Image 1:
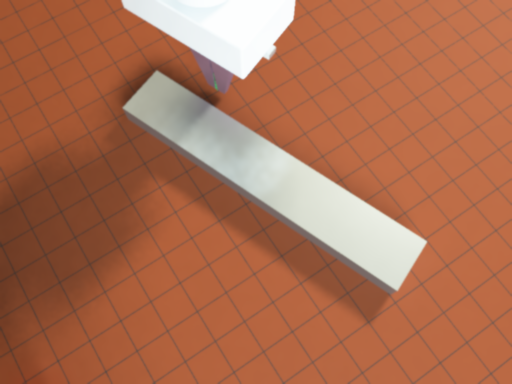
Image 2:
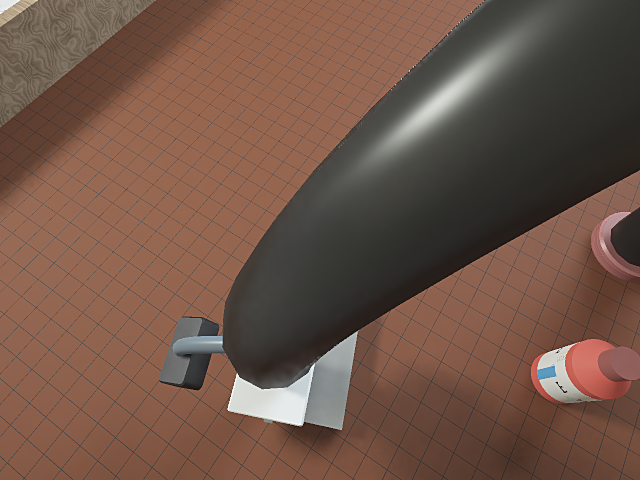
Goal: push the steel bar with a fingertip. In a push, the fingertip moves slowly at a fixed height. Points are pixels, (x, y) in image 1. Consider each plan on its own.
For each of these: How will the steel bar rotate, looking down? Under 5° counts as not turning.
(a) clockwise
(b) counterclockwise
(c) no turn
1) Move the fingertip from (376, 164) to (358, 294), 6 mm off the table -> a
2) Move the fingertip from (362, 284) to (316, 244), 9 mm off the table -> c
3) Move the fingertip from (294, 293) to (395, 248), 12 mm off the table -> b
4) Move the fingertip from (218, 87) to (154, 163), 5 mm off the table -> b
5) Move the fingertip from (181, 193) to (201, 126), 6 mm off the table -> a
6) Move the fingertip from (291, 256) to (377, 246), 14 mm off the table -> b
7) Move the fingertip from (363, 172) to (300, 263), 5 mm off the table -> a
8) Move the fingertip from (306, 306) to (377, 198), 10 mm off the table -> b
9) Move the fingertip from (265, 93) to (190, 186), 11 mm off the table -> b
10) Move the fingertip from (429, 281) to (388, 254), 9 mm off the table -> c
